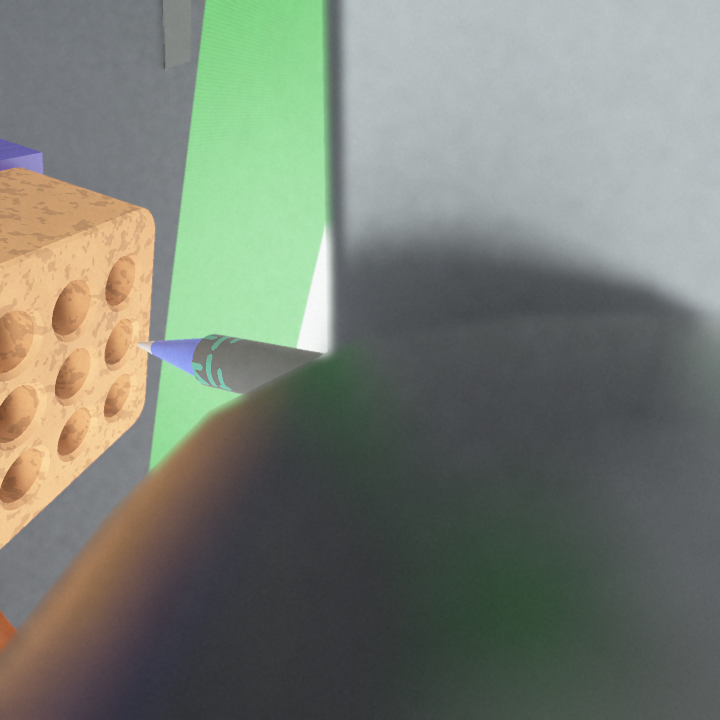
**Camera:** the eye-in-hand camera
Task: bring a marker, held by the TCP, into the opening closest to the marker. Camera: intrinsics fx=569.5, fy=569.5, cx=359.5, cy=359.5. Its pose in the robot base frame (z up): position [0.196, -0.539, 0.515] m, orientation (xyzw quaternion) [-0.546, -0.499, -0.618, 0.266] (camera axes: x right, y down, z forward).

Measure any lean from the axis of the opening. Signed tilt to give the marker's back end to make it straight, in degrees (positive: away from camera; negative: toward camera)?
+27°
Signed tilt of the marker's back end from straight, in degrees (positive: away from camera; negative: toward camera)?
-27°
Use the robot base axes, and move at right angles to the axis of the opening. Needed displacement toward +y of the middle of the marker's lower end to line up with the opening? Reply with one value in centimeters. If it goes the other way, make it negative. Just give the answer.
0.07
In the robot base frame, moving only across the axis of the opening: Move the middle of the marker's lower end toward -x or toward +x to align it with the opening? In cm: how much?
0.22 cm +x
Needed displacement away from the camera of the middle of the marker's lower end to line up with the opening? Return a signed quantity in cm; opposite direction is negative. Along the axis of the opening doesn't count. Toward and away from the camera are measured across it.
0.17
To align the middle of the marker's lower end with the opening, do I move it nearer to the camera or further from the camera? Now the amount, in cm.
0.17 cm further
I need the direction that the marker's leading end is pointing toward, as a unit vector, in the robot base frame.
[0.30, 0.34, -0.89]
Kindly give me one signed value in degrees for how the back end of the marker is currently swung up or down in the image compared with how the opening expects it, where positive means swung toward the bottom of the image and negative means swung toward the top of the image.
-5°
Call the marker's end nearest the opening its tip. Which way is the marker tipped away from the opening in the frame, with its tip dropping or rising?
dropping
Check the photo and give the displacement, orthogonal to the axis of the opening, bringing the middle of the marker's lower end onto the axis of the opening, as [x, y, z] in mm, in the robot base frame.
[2.2, 0.7, 0.0]
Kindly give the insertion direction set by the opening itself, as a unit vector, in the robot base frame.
[0.00, 0.00, -1.00]
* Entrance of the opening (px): [122, 343]
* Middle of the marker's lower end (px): [139, 344]
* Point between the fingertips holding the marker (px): [379, 392]
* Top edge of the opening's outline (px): [131, 320]
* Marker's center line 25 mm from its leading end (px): [191, 355]
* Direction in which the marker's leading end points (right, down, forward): [-0.84, -0.15, 0.51]
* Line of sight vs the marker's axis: 38°
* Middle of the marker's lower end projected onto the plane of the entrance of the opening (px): [122, 338]
